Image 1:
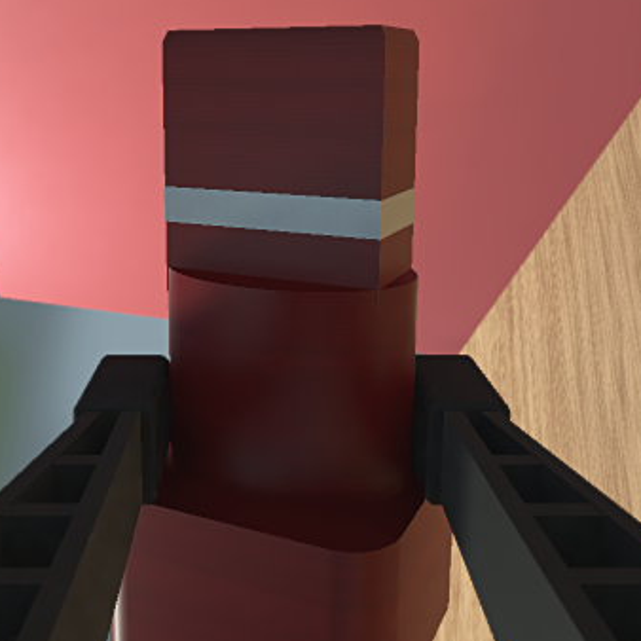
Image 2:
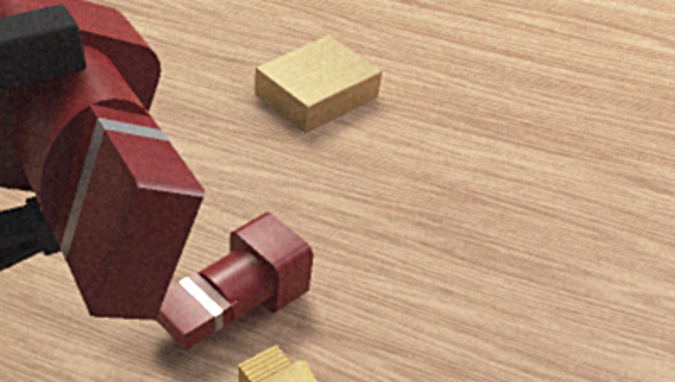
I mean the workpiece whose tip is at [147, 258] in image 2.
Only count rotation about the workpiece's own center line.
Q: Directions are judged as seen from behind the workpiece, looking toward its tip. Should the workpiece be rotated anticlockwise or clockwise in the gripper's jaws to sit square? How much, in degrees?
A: clockwise, 26°
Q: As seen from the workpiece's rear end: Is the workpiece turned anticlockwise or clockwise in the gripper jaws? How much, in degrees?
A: anticlockwise, 26°
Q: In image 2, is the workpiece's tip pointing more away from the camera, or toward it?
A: toward
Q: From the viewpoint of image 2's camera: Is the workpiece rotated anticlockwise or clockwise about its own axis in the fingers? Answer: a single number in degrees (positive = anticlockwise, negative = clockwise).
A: -26
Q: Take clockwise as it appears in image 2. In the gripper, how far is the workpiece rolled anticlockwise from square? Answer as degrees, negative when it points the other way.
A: -26
